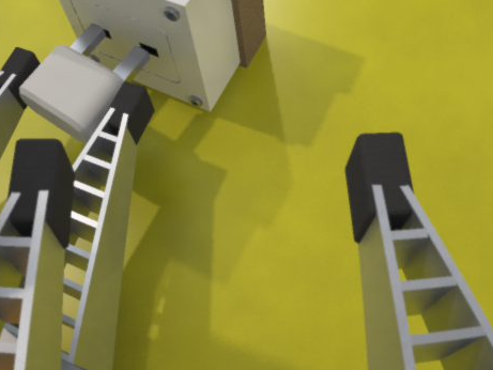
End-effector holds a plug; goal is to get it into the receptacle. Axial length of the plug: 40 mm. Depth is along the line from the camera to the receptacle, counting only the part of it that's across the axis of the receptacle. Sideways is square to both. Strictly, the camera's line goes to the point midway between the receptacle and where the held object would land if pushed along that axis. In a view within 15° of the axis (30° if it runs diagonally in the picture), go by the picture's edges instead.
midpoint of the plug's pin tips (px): (121, 39)
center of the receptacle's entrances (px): (125, 40)
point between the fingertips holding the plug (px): (83, 77)
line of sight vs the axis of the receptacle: 65°
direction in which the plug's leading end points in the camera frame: [0.55, -0.71, 0.43]
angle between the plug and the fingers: 11°
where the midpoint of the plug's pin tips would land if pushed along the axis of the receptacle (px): (123, 36)
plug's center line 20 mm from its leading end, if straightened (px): (91, 80)
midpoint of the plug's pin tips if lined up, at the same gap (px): (122, 43)
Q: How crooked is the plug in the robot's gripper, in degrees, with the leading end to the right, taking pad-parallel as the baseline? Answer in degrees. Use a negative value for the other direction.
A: 11
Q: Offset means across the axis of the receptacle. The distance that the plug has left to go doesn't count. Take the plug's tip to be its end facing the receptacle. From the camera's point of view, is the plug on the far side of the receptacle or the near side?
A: The near side
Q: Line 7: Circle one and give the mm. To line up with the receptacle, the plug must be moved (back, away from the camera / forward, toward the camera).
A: Back, away from the camera, 2.2 mm
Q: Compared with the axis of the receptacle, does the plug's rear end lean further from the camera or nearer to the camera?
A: further
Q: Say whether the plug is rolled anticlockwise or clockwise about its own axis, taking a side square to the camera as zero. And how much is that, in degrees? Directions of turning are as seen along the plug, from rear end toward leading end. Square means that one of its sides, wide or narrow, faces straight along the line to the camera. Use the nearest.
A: anticlockwise, 35°
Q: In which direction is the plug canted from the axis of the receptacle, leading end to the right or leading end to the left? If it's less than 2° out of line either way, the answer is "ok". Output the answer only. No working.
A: right
